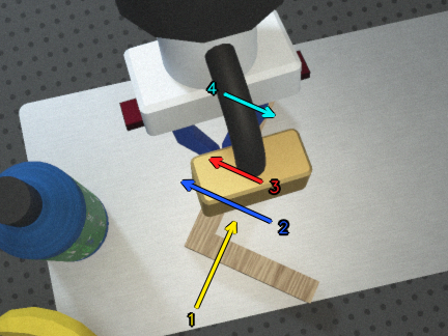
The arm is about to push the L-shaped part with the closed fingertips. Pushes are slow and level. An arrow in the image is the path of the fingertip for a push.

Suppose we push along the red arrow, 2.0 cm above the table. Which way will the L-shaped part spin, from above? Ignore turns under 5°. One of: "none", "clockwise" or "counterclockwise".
counterclockwise
